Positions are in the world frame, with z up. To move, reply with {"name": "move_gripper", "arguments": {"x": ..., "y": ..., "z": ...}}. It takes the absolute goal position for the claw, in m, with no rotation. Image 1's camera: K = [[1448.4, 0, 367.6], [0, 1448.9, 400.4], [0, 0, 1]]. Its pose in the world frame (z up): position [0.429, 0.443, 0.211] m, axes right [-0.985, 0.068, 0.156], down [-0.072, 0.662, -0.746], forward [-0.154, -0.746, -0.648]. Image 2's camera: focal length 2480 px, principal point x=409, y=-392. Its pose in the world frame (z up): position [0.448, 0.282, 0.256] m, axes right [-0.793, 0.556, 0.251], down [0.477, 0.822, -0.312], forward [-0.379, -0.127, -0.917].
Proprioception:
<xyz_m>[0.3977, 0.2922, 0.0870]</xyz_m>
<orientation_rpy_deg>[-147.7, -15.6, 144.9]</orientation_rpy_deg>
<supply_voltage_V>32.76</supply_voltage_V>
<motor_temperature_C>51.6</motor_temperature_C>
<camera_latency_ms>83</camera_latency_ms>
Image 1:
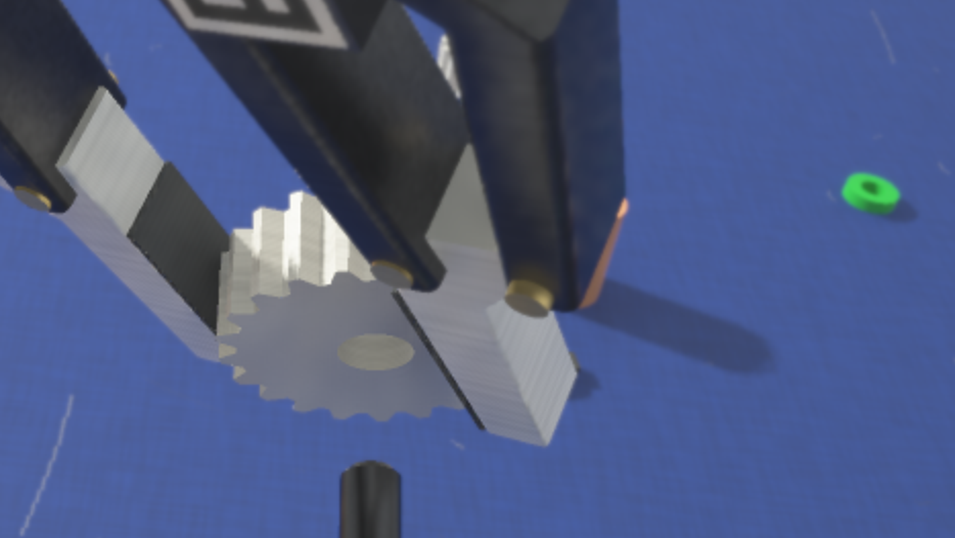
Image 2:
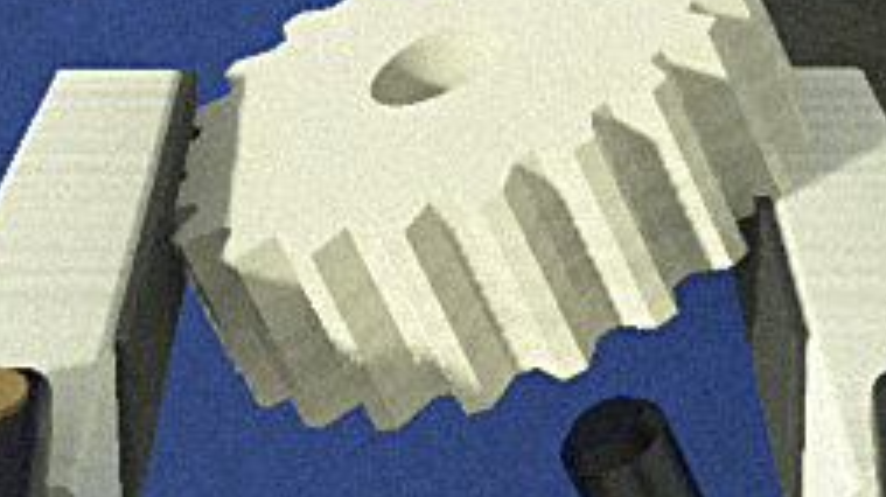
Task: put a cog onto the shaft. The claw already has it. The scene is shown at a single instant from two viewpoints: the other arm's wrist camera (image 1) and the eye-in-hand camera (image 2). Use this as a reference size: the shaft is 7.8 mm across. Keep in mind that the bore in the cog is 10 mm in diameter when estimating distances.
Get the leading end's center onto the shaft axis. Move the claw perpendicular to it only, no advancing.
{"name": "move_gripper", "arguments": {"x": 0.3981, "y": 0.2921, "z": 0.0867}}

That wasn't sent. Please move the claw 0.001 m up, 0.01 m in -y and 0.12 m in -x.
{"name": "move_gripper", "arguments": {"x": 0.2777, "y": 0.2822, "z": 0.0880}}
